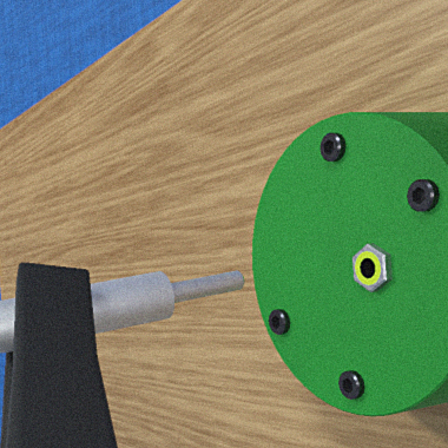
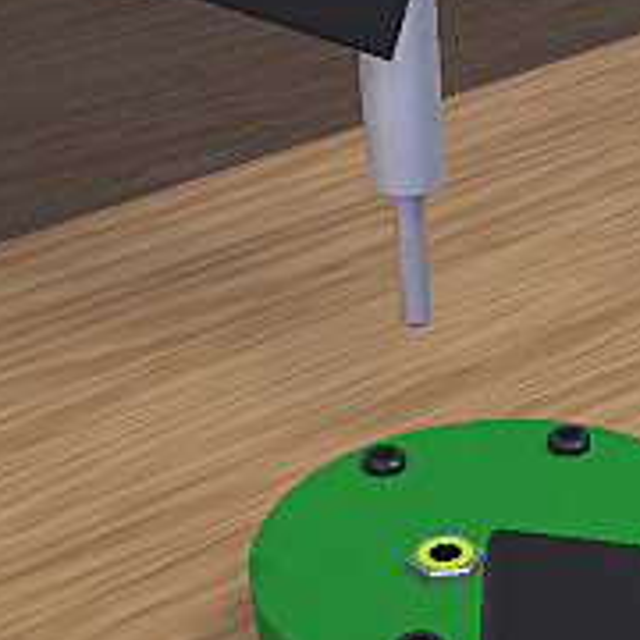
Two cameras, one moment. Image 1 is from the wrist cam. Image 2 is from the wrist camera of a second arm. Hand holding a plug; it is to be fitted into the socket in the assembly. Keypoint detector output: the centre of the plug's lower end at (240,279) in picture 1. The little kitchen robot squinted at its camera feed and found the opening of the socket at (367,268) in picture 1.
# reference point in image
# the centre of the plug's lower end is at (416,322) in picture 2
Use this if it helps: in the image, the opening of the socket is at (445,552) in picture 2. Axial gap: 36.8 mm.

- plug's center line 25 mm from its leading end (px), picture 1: (131,301)
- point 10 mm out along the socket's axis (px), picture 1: (333,271)
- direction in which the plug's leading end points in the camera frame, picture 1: [0.92, -0.17, 0.34]
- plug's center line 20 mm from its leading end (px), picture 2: (406,167)
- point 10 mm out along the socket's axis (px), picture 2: (440,492)
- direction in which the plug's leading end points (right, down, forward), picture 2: [0.01, 0.85, 0.52]
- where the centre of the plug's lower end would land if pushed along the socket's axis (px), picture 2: (436,560)
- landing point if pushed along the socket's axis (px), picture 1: (374,265)

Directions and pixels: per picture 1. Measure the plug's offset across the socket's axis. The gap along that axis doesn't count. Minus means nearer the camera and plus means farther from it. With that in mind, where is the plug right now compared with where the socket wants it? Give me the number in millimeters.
-2.1 mm

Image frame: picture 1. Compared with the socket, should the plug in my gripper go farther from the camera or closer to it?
It should go farther from the camera.

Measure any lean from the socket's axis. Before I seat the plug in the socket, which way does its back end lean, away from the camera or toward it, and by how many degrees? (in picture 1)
Away from the camera, by 4 degrees.

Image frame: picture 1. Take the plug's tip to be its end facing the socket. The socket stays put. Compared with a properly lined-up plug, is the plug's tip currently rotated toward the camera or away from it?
The tip is rotated 4° toward the camera.

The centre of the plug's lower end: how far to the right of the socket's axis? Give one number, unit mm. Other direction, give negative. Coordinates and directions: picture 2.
-1.4

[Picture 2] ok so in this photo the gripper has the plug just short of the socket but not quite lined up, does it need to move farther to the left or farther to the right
farther to the right

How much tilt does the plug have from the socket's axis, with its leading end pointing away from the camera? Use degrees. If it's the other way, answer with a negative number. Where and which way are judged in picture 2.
-6

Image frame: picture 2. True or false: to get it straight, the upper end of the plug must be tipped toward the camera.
True
